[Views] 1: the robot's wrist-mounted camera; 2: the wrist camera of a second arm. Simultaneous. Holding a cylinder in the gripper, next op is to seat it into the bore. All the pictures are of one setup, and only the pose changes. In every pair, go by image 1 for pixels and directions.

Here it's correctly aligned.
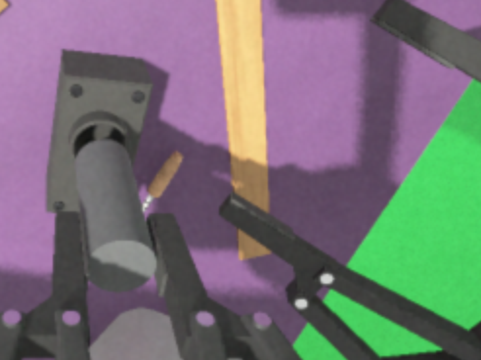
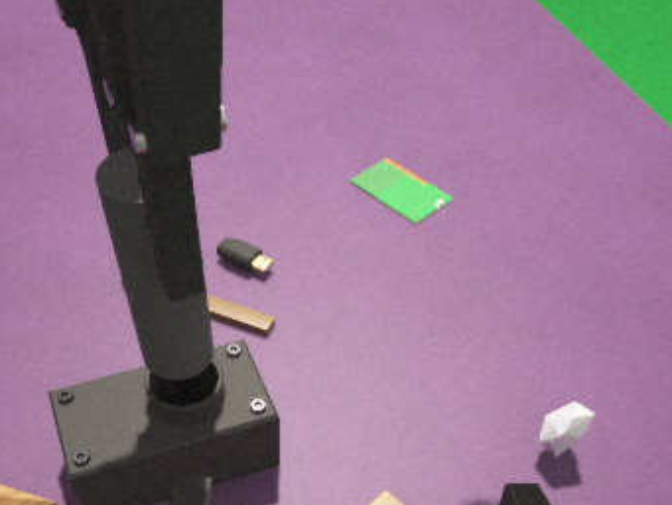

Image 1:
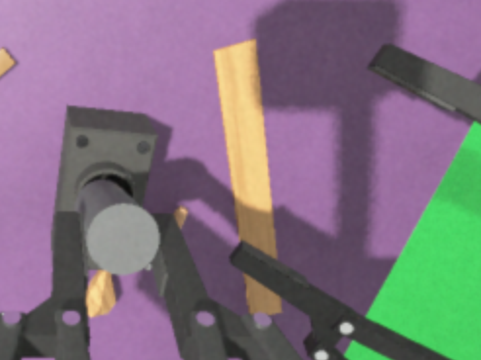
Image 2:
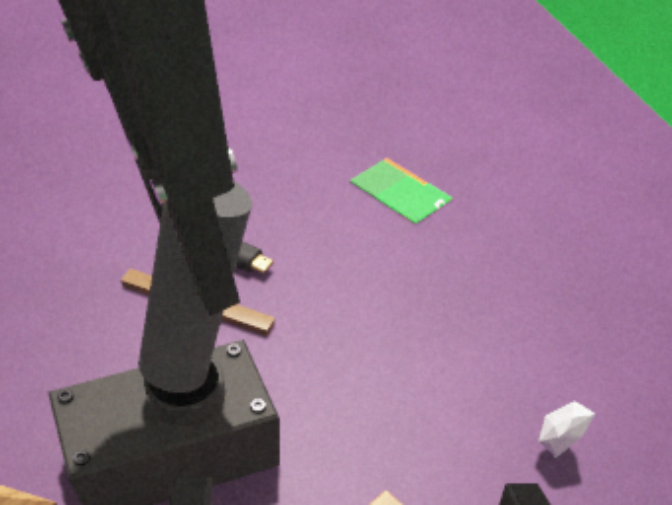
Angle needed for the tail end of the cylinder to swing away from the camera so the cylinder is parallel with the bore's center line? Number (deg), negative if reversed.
+18

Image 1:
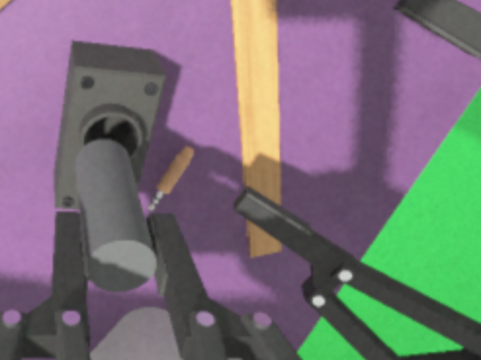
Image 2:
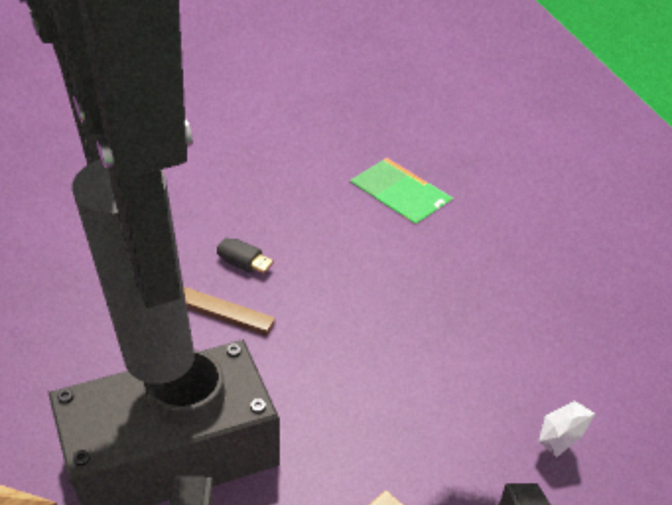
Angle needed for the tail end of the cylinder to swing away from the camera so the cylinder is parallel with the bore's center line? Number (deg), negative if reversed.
0

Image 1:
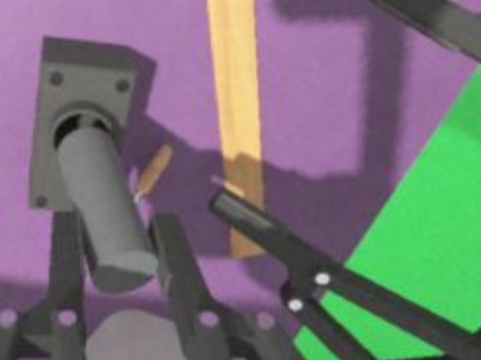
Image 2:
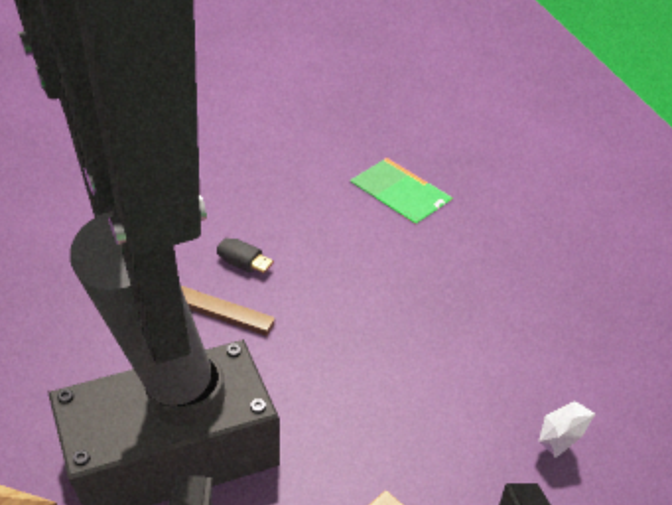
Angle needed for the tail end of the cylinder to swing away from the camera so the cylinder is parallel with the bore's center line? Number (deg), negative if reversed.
-11

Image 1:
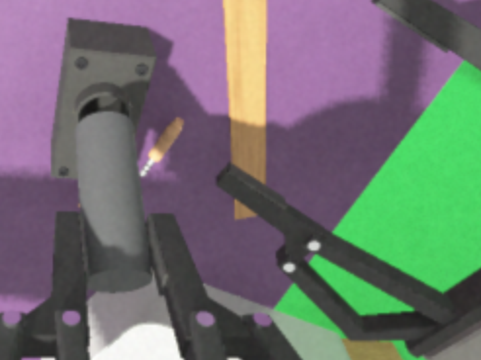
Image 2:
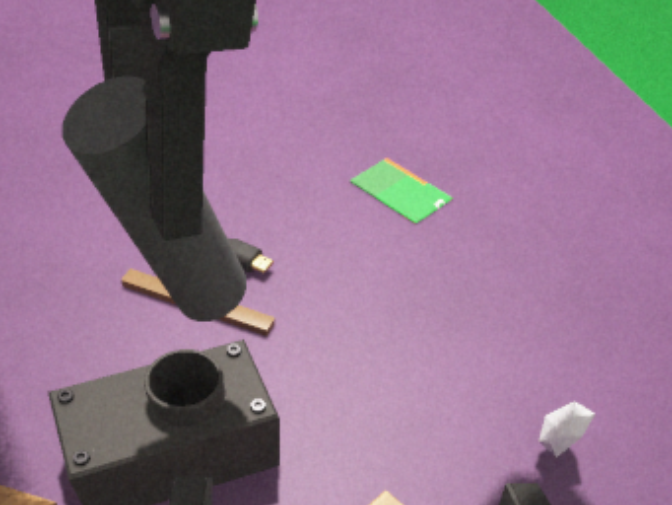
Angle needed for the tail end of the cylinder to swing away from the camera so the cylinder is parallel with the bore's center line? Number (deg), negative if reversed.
-18

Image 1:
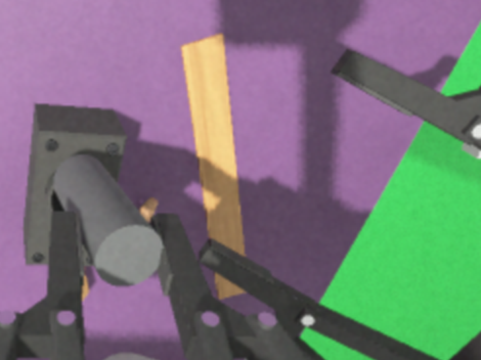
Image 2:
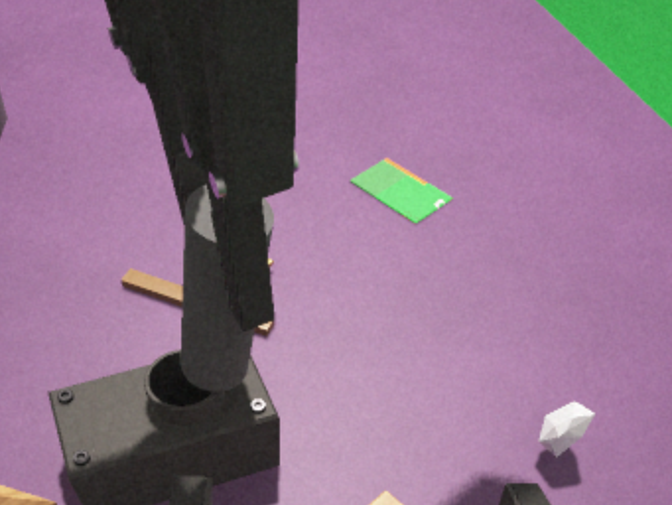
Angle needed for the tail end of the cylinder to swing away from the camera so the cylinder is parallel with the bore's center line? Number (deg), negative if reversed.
+5
